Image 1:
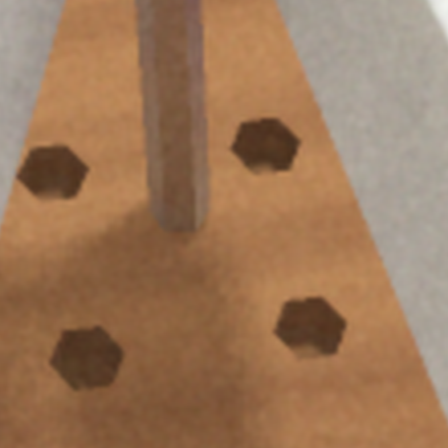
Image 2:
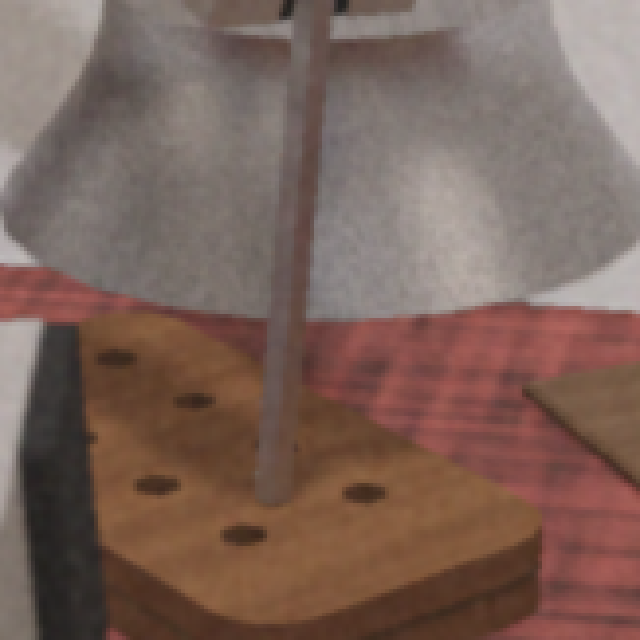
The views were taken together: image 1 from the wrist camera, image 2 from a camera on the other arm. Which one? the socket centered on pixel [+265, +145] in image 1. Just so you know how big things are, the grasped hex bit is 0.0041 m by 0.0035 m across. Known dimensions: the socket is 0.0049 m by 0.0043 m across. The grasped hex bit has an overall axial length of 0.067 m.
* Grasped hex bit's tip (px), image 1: (180, 211)
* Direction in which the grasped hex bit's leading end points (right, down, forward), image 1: [0.05, 0.74, 0.68]
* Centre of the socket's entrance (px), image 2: (243, 535)
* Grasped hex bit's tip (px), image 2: (272, 497)
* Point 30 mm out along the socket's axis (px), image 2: (239, 237)
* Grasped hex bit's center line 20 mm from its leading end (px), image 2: (288, 304)
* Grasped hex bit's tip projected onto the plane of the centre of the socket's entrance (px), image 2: (272, 499)
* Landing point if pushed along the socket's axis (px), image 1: (179, 213)

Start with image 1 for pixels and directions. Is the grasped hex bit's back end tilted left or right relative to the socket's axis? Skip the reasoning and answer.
Left

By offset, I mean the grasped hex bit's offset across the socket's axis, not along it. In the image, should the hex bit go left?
No

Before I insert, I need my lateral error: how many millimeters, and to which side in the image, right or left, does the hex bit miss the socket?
5.2 mm, left

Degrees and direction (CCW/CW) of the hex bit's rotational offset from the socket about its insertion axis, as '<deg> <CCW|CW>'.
8 CW

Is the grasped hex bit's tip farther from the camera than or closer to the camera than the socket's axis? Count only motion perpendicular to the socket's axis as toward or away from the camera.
Closer

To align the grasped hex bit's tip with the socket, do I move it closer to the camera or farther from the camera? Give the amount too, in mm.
6.1 mm farther
